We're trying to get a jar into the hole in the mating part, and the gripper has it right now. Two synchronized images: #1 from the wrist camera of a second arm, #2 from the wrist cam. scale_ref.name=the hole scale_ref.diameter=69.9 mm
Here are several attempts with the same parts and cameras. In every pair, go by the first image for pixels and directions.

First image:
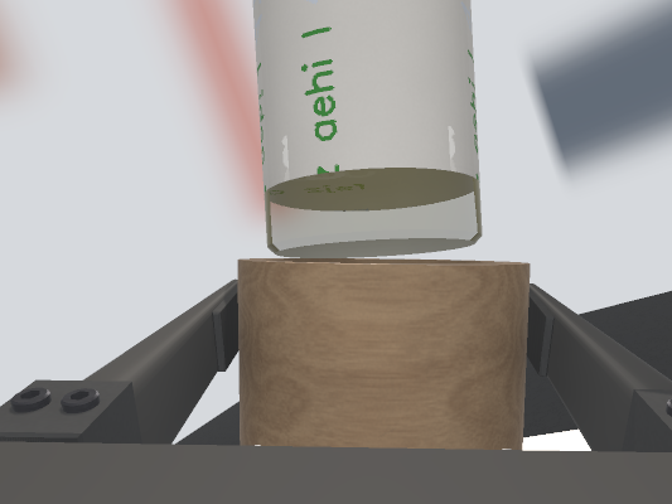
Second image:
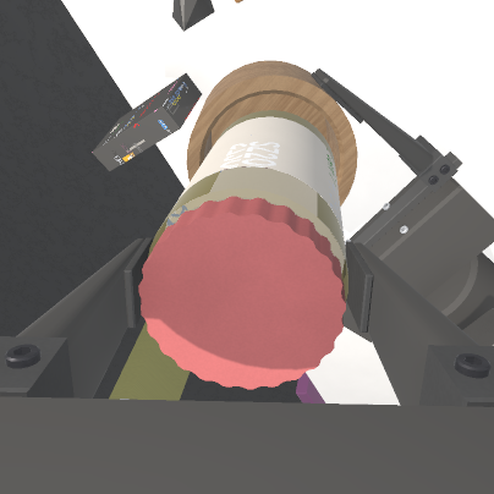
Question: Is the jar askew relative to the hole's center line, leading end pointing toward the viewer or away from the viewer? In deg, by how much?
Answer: Toward, 5 degrees
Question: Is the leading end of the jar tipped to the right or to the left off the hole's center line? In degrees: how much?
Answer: Right, 4 degrees
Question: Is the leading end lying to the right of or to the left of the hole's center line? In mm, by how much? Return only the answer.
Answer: Left, 2.6 mm
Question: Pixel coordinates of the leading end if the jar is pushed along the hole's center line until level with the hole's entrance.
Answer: x=375, y=260
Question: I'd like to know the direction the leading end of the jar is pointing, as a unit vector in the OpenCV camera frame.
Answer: [0.05, 1.00, 0.02]

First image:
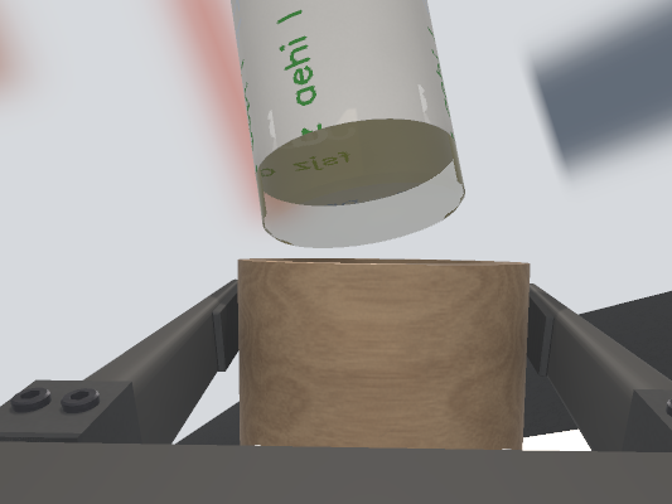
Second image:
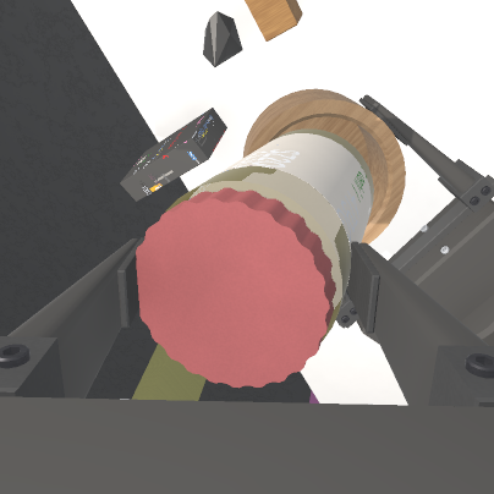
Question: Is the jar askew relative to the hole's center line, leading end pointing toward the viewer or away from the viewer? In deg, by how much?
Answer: Toward, 14 degrees
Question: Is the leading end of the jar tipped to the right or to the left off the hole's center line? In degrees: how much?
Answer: Right, 10 degrees
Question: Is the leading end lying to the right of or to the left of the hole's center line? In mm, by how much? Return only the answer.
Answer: Left, 5.6 mm
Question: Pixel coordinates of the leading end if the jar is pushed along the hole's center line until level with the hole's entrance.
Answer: x=365, y=260
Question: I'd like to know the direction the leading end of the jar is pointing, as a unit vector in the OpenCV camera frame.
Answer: [0.17, 0.98, -0.14]

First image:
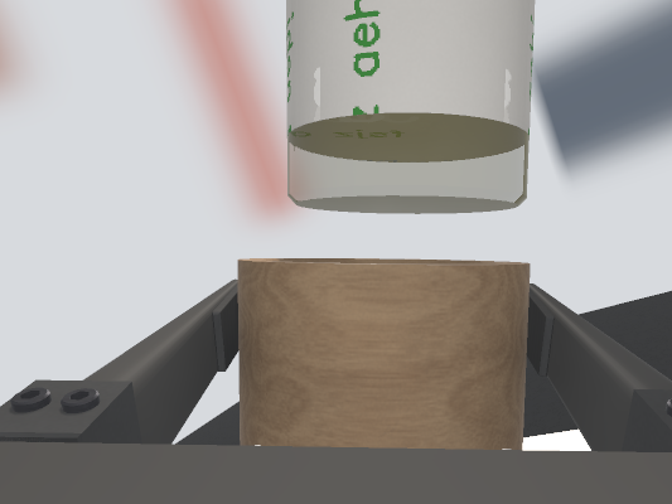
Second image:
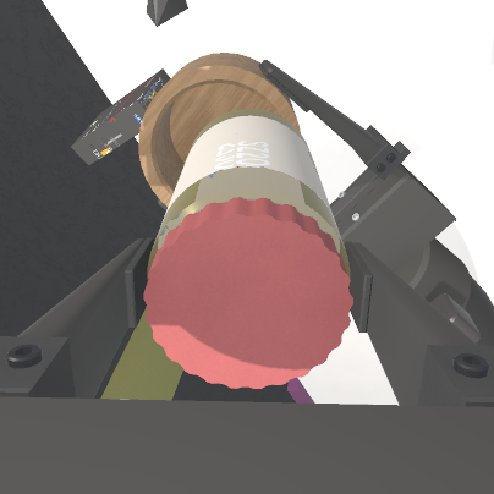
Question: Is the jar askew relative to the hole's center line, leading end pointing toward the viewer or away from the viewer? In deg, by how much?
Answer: 0 degrees
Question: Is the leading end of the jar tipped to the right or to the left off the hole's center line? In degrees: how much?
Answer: 0 degrees
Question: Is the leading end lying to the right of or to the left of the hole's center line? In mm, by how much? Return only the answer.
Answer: Right, 6.2 mm
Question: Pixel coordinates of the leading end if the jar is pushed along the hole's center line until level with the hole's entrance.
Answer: x=404, y=262
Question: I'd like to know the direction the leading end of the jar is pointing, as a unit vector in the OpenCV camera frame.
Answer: [-0.01, 0.99, 0.10]
